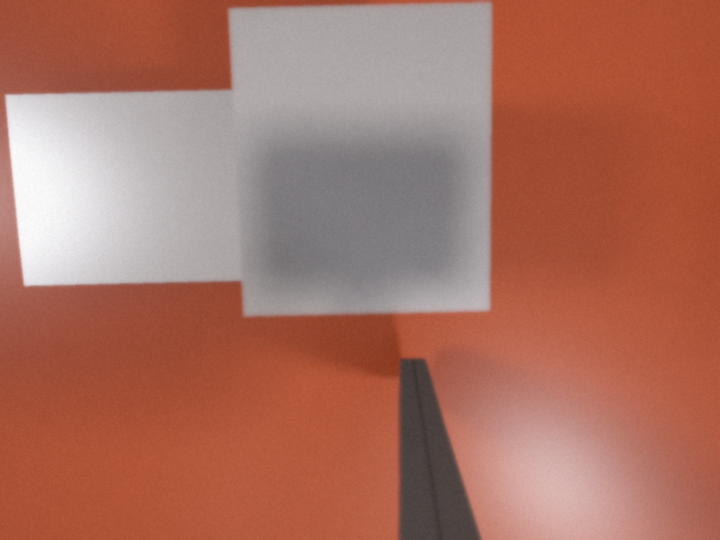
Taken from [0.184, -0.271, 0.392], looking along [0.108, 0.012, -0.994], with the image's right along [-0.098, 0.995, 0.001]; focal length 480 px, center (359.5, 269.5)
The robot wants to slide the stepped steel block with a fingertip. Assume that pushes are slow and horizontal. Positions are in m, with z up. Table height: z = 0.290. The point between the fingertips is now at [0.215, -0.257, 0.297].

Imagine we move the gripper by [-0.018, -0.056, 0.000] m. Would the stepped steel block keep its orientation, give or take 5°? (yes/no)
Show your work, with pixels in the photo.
The push goes from [410, 376] to [141, 262].
In the photo, it goes mostly left.
The center of mass is at [292, 183]. Projected to the push's height, it's at [299, 187].
The push's line passes below the center of mass.
Pushing left, below the center of mass, turns it clockwise.
Answer: no
